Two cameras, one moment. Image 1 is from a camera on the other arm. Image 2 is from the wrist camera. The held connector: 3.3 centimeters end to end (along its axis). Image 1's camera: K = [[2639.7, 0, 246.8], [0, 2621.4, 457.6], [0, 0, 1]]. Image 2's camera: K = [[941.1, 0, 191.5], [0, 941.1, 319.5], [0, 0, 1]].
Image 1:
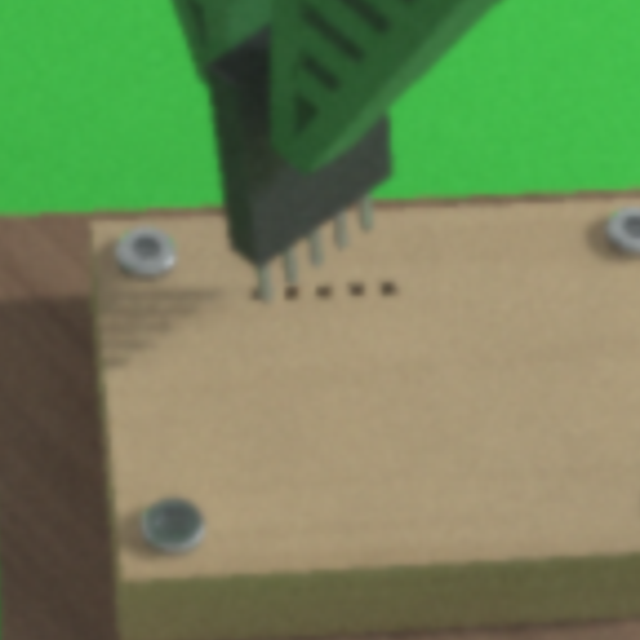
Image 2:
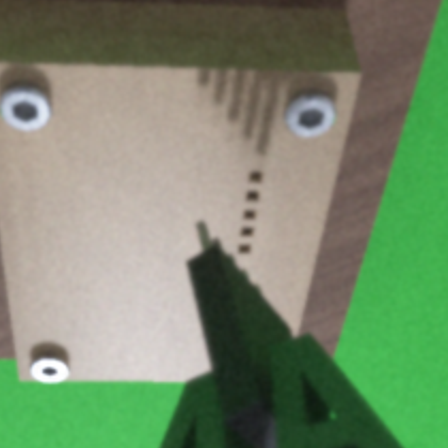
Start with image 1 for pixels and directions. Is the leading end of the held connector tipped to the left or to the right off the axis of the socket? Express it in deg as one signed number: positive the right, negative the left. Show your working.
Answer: Leading end at (316, 263)
10 mm back along its center line: (310, 195)
If it were straight, that would be at (324, 202)
The difference has a component of 15.3 px to the left
At about 9.94 px/mm, that's 15.3 / 9.94 = 1.5 mm
Its tail end leans asin(1.5 / 10) = 9° that way, so its leading end points to the right
Answer: +9

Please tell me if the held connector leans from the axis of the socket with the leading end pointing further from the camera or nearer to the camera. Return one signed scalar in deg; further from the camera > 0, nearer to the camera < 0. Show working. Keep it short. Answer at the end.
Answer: If it were straight, the held connector would be seen about 38° from end-on
It's seen about 43° from end-on
Its tail end leans 43 - 38 = 5° further from the camera, so its leading end points nearer to the camera
Answer: -5

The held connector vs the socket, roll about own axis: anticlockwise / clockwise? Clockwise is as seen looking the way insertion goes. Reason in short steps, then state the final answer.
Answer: Across its leading end, its midline runs from (262, 301) to (370, 225)
Matched to the socket, that would run from (244, 272) to (388, 253)
So it's rolled about 36° anticlockwise
Answer: Anticlockwise

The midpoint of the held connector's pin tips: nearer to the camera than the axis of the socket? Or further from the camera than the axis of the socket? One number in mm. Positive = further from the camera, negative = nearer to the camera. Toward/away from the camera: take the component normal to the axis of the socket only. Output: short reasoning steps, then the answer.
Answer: Image 1: leading end at (316, 263), socket at (323, 290)
Image 2: leading end at (229, 256), socket at (249, 214)
Let g be the gap along the axis, d the offset away from image 1's camera, and s the offset to the right in image 1
s ≈ -1.1 mm
In image 1 it looks 2.8 mm out along the axis: 0.61 g + 0.79 d = 2.8
In image 2 it looks -3.3 mm across the axis (right is positive): 0.92 d - 0.4 s = -3.3
Solving: g = 9.9 mm, d = -4.1 mm
Answer: -4.1
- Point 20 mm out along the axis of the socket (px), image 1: (339, 172)
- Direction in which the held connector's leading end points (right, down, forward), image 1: [0.09, 0.63, 0.77]
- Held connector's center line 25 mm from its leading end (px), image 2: (270, 398)
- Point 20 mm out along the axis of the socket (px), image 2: (262, 327)
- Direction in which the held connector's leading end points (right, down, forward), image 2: [-0.16, -0.69, 0.71]
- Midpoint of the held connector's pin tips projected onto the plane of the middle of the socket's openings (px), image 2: (224, 204)
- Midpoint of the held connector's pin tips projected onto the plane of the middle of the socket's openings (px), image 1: (309, 319)

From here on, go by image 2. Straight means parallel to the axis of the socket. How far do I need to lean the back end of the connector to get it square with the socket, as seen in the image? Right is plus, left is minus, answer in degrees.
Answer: -8°

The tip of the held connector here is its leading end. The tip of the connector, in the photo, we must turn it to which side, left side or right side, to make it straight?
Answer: right
